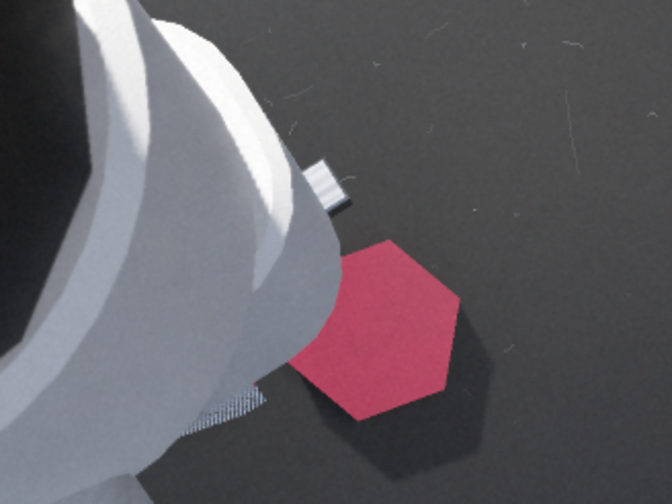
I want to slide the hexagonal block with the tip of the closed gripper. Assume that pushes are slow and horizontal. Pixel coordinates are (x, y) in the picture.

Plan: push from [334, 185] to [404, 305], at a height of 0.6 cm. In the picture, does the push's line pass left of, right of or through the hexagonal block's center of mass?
Right of it

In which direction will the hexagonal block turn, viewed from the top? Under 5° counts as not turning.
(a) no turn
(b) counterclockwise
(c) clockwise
c
